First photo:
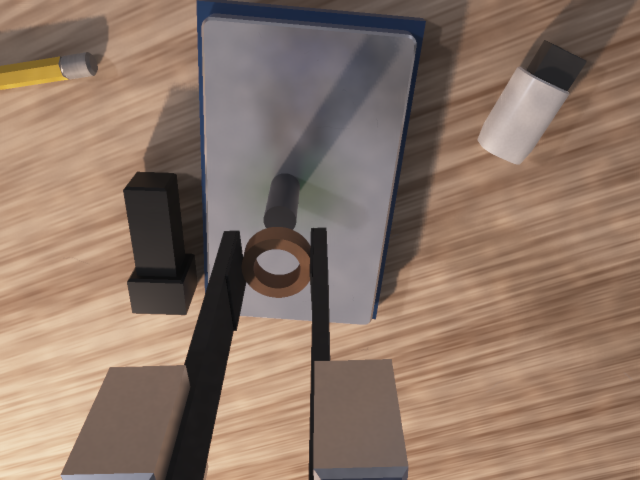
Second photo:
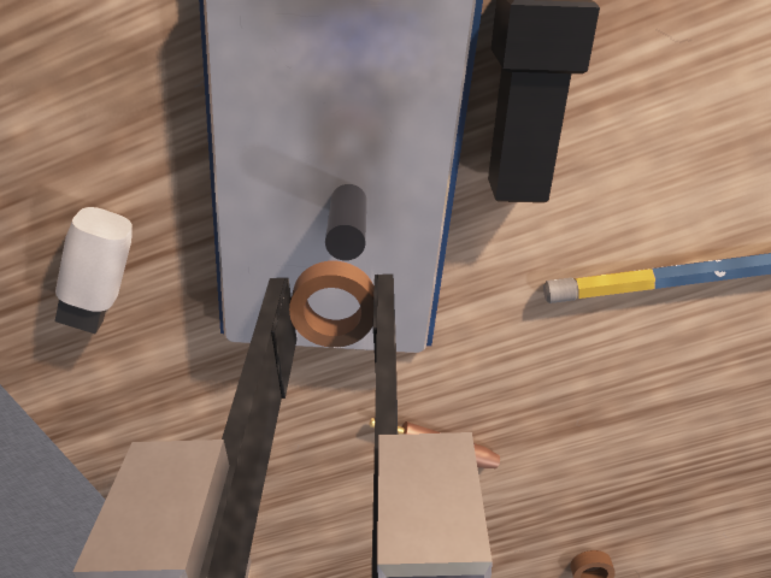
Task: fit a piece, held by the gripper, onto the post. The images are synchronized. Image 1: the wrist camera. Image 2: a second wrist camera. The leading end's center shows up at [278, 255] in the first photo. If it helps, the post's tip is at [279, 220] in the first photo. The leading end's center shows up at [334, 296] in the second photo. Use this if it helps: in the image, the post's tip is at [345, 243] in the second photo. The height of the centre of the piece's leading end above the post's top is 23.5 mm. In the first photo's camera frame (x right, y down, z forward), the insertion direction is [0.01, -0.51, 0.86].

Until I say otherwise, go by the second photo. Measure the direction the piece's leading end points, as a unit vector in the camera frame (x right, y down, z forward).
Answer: [0.00, -0.52, 0.85]
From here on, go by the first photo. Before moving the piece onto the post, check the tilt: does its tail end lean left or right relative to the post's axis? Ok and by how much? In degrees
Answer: 1 deg right
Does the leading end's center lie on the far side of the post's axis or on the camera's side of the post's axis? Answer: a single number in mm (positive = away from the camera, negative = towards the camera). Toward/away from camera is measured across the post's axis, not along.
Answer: -2
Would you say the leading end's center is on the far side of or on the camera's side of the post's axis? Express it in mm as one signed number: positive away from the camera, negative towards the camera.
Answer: -2
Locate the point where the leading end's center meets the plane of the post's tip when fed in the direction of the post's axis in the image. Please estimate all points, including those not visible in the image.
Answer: [284, 217]
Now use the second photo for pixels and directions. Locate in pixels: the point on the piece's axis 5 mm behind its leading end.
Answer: [333, 308]
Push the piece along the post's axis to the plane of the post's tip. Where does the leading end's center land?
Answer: [339, 247]
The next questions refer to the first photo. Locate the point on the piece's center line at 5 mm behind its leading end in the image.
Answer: [277, 265]
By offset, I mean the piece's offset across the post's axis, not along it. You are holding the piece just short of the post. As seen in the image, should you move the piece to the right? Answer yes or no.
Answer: No
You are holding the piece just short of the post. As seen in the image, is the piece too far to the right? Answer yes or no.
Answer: Yes
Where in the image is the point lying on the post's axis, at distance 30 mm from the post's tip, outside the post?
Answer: [271, 272]
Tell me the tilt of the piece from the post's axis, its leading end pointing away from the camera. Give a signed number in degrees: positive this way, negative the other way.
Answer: -1
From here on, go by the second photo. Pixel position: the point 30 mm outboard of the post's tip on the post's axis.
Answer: [339, 307]
